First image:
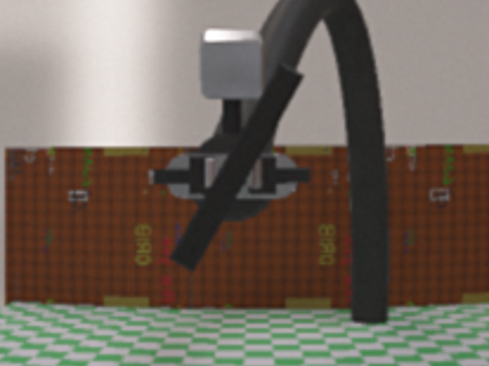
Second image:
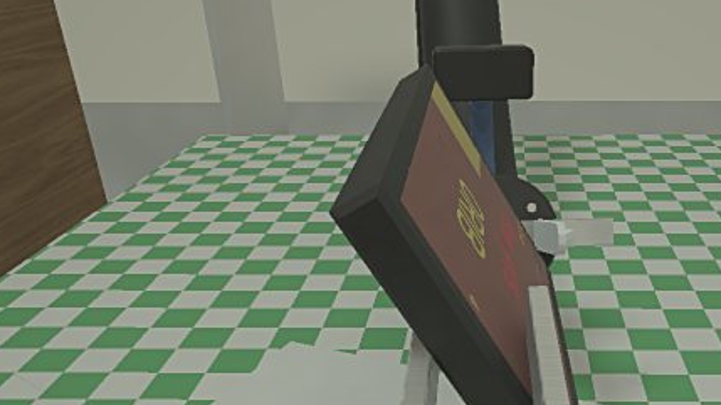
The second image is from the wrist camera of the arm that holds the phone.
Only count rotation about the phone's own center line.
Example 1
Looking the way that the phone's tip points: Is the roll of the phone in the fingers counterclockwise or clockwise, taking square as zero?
Counterclockwise
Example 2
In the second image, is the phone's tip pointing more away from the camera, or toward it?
Away
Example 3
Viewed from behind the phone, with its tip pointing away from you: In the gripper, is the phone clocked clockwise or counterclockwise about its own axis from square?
Counterclockwise
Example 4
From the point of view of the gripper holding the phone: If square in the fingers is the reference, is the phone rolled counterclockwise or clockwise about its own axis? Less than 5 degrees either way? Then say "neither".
Counterclockwise
